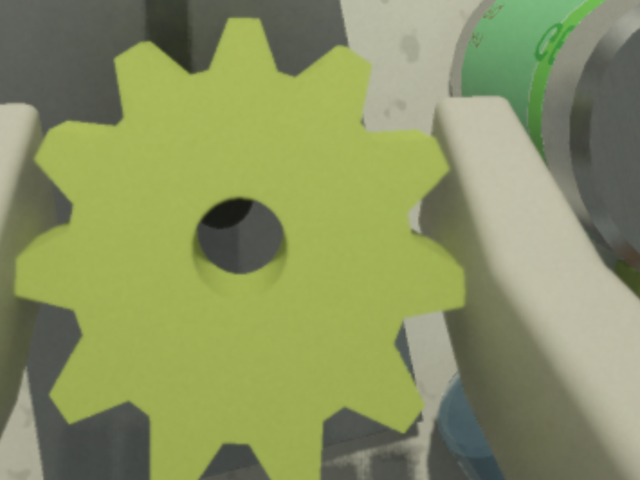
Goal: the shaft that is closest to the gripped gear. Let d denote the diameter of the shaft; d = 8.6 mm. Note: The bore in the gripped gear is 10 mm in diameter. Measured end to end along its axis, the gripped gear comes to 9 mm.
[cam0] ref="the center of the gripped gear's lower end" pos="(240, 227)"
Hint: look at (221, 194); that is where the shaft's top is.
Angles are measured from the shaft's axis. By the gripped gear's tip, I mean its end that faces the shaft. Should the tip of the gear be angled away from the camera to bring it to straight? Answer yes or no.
no
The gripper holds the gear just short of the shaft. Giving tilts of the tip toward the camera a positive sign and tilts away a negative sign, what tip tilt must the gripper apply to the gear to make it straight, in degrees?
+8°
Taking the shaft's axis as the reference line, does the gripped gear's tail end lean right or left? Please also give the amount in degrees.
3° left
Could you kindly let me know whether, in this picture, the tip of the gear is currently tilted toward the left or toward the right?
The tip is tilted toward the right.
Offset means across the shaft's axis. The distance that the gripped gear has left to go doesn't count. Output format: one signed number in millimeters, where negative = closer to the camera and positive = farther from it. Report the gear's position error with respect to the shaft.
1
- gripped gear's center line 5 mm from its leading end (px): (239, 238)
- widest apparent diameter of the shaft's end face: 69 px
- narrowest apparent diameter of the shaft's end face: 66 px
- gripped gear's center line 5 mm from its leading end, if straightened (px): (243, 244)
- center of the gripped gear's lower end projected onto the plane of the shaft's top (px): (233, 196)
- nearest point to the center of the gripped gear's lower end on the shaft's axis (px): (226, 224)
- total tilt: 9°
